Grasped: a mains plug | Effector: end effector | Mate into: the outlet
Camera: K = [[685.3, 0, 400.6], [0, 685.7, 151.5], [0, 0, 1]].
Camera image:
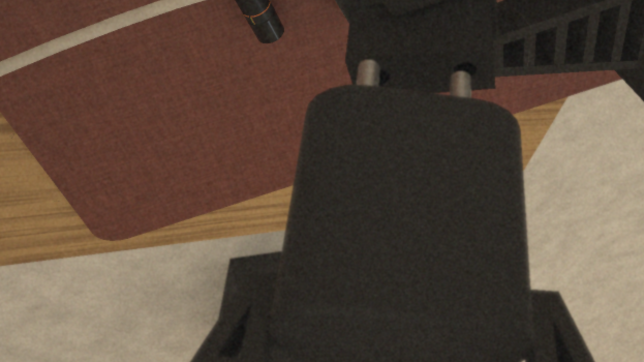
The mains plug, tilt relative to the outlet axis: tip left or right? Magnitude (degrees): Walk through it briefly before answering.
Tip at (415, 71)
50 mm back along its center line: (402, 297)
If it were straight, that would be at (407, 295)
The difference has a component of 4.3 px left
At about 6.12 px/mm, that's 4.3 / 6.12 = 0.7 mm
Its rear end leans asin(0.7 / 50) = 1° that way, so its tip points right
Answer: 1 degree right

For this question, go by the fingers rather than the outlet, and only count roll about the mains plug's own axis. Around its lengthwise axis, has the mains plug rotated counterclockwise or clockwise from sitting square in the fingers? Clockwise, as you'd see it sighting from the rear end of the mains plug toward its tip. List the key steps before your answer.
Across its tip, its midline runs from (359, 64) to (470, 78)
Square in the fingers, that would run from (359, 67) to (471, 74)
So it's rolled about 5° clockwise
Answer: Clockwise

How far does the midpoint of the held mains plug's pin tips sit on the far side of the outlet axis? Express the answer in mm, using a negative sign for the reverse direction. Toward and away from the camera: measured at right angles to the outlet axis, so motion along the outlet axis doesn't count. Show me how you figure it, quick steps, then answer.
Tip at (415, 71), outlet at (421, 75)
Gap along the axis ≈ 5.2 mm
Pushed straight in, it lands at (415, 52)
Its miss has a component of 21.9 px to the near side
Scale that way ≈ 3.25 px/mm
Offset = 21.9 / 3.25 = 6.7 mm
Answer: -6.7

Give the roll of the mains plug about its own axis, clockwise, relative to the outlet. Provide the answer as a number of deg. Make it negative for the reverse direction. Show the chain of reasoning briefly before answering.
Across its tip, its midline runs from (359, 64) to (470, 78)
Matched to the outlet, that would run from (360, 74) to (471, 67)
So it's rolled about 16° clockwise
Answer: +16

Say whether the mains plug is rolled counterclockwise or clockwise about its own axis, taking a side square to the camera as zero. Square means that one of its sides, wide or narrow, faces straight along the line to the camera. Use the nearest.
Clockwise

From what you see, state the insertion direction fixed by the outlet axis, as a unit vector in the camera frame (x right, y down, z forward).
[0.04, -0.80, 0.59]

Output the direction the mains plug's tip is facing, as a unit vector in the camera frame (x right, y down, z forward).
[0.05, -0.81, 0.59]
